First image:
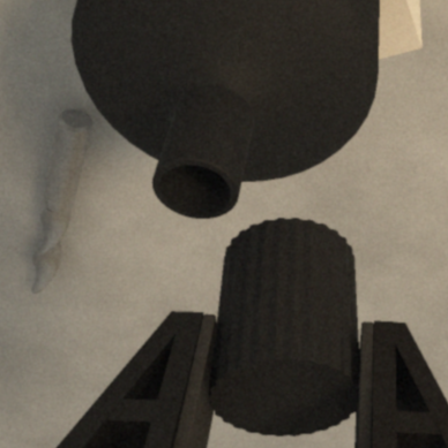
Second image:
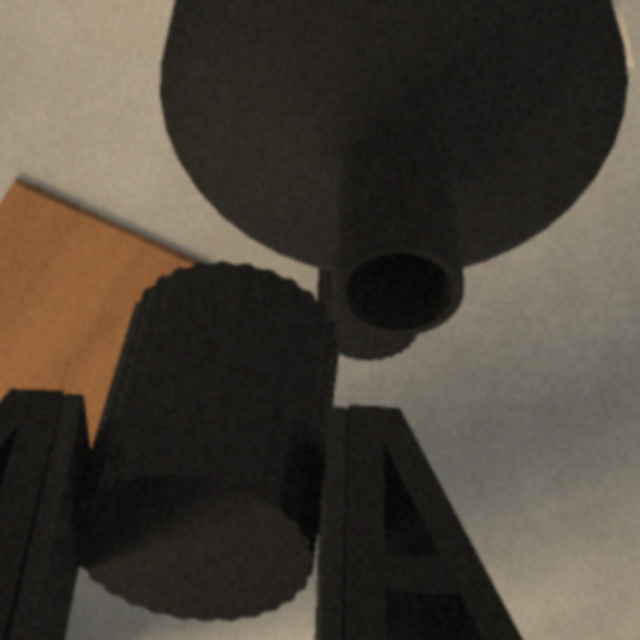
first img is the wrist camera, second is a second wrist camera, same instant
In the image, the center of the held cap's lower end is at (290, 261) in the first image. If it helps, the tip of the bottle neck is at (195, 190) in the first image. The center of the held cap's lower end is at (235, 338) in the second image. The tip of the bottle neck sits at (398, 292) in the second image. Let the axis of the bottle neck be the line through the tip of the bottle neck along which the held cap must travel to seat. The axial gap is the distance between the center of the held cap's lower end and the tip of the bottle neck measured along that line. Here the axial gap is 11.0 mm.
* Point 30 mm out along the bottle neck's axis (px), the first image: (153, 346)
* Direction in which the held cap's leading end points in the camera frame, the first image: [-0.06, -0.70, 0.71]
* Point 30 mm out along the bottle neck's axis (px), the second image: (405, 535)
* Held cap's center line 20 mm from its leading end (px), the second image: (199, 510)
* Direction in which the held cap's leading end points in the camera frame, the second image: [0.08, -0.63, 0.77]
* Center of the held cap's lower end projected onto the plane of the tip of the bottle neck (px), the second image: (243, 260)
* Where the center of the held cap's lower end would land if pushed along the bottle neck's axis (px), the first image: (296, 211)

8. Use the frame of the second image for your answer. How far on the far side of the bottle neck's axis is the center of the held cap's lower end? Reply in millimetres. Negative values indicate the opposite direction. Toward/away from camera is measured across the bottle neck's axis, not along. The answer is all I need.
-3.9

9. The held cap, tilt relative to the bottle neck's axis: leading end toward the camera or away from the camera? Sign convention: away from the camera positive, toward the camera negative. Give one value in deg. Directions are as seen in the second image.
0

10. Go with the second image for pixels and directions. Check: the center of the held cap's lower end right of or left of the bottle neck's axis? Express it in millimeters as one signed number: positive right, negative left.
-16.2

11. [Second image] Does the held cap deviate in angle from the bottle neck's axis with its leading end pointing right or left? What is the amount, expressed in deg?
Right, 4°

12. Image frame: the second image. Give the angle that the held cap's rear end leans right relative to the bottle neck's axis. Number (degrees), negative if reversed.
-4

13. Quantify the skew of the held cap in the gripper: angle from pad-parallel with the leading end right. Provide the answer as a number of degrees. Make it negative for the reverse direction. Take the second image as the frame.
+4
